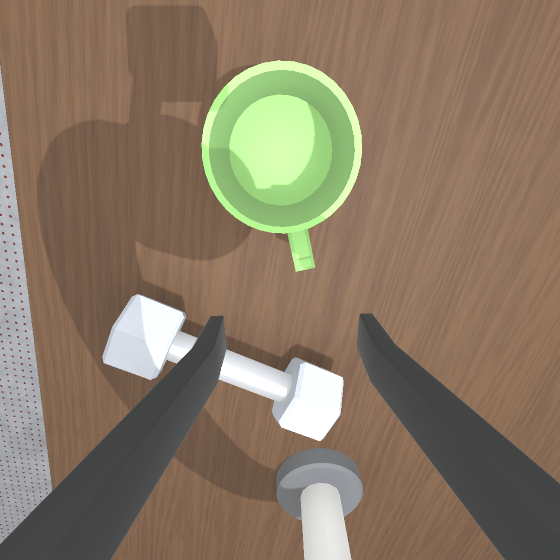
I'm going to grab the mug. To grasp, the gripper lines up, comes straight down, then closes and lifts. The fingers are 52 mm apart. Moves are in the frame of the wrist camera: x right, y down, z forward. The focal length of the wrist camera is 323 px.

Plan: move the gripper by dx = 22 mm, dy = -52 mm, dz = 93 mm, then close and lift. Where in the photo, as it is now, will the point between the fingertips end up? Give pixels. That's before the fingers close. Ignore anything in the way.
[318, 233]

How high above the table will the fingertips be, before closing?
30 mm

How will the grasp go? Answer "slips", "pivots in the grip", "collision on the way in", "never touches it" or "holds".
holds
